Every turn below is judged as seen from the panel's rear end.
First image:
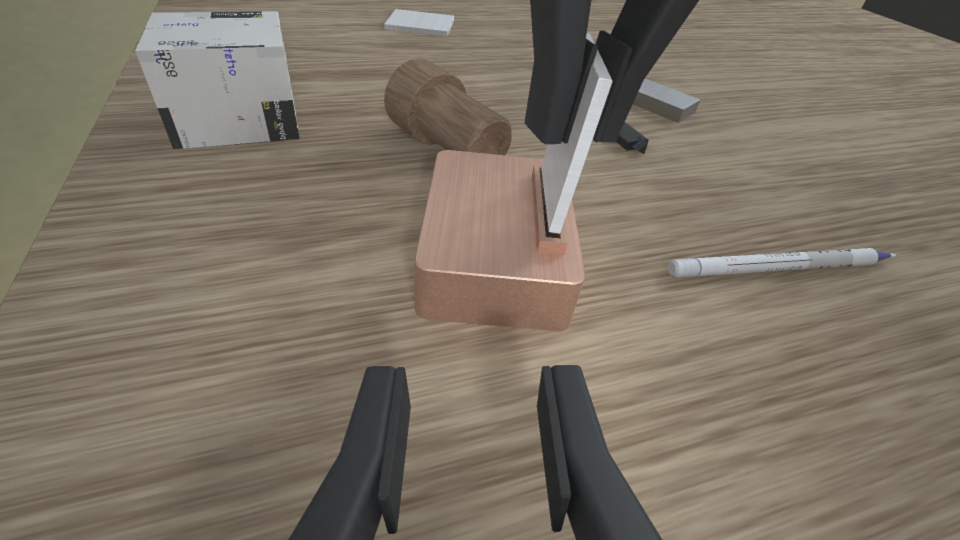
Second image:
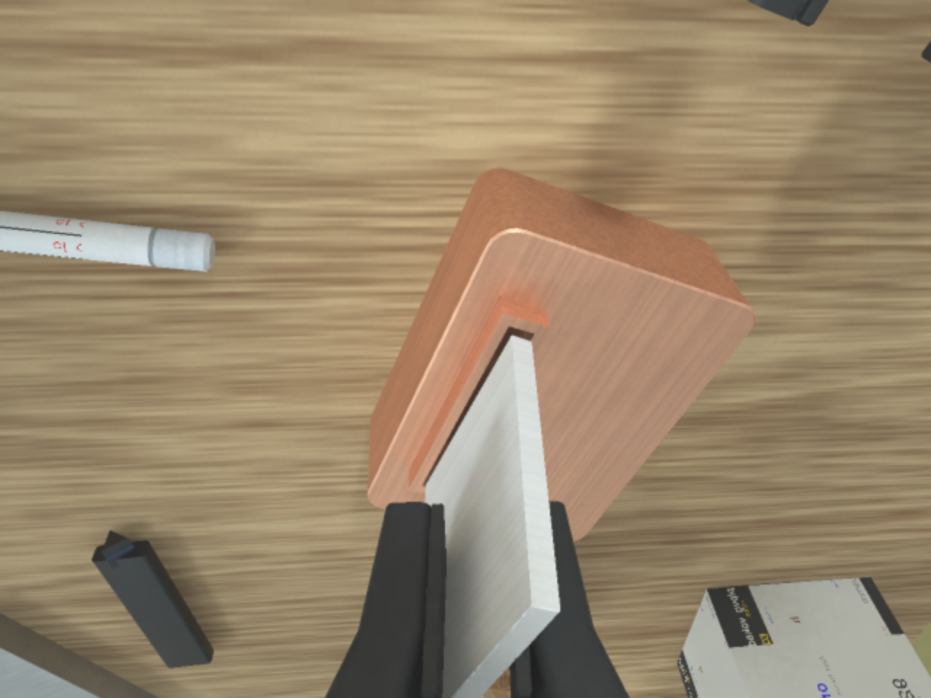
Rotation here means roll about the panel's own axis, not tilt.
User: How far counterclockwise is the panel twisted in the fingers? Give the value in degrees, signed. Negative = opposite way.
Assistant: -23
